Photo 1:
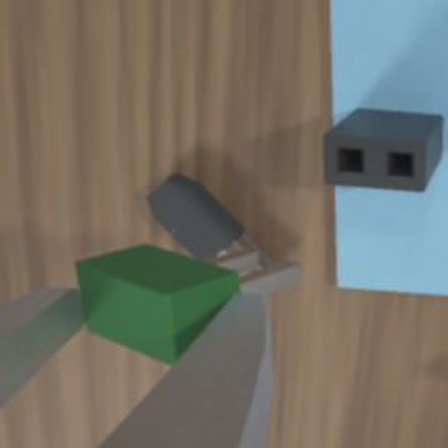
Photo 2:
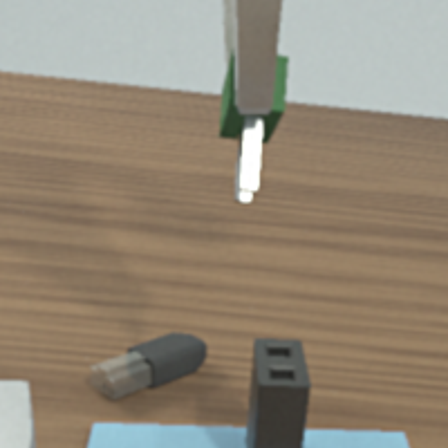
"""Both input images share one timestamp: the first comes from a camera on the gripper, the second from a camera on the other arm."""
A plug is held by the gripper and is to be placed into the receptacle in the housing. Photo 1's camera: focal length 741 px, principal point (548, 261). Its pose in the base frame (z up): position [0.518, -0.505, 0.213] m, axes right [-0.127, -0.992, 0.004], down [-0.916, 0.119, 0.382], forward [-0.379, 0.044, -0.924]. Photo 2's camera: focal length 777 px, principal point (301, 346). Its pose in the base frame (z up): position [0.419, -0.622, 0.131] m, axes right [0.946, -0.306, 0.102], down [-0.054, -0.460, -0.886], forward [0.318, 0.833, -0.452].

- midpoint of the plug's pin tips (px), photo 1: (273, 264)
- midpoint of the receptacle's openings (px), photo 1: (374, 163)
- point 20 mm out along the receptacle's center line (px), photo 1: (355, 187)
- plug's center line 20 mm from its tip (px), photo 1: (182, 294)
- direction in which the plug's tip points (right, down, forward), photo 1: [0.49, -0.27, 0.83]
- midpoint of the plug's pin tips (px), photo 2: (244, 196)
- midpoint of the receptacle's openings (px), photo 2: (281, 360)
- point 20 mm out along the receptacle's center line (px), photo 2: (288, 288)
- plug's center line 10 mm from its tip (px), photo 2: (247, 155)
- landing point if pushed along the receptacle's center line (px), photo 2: (234, 337)
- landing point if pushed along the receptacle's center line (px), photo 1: (325, 204)

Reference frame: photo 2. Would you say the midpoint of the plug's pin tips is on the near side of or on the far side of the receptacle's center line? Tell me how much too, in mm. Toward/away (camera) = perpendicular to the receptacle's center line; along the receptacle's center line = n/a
11.0 mm to the far side

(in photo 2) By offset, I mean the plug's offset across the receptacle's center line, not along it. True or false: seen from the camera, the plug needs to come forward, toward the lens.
True

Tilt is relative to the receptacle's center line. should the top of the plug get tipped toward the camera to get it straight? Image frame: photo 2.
yes

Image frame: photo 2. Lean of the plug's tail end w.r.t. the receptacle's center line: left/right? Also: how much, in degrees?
1.0 degrees left
